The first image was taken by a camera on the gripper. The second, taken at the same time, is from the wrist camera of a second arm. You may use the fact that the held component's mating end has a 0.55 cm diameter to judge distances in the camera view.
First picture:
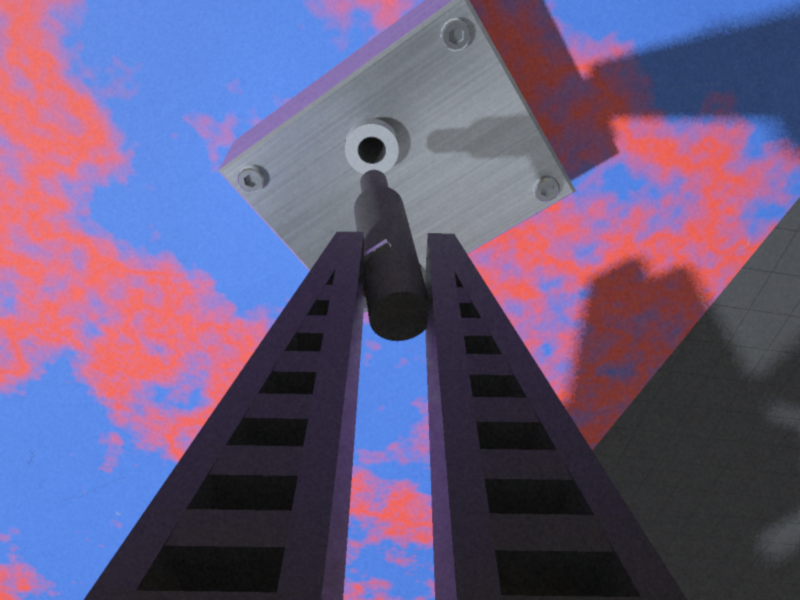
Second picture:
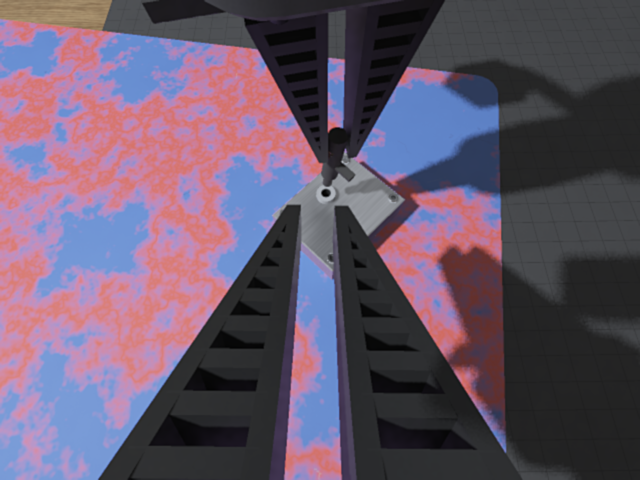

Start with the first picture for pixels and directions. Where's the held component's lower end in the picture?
(373, 181)
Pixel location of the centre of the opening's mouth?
(371, 150)
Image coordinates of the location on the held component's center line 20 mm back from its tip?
(383, 233)
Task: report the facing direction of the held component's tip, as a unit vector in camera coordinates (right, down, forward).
[-0.13, -0.61, 0.78]
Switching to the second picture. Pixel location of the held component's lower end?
(327, 183)
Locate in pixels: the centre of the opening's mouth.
(325, 192)
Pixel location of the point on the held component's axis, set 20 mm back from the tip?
(331, 164)
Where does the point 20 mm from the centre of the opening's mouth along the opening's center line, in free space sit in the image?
(326, 175)
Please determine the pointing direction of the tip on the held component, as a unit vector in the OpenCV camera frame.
[-0.09, 0.33, 0.94]
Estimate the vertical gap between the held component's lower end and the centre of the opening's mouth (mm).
13.5 mm
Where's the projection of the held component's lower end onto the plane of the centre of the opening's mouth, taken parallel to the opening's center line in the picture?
(327, 194)
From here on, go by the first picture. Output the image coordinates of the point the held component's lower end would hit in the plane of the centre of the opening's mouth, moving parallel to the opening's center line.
(374, 156)
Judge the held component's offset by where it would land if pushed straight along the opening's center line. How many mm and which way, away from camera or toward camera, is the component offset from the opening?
1.3 mm away from the camera.
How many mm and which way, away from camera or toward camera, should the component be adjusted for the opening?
1.3 mm toward the camera.
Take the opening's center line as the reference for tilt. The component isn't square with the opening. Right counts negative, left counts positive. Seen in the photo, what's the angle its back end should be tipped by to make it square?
6°
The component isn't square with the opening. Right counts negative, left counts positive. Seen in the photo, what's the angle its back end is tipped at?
-6°
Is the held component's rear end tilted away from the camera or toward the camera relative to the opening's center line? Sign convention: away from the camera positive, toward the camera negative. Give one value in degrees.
3
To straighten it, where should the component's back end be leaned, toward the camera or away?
It should be leaned toward the camera.
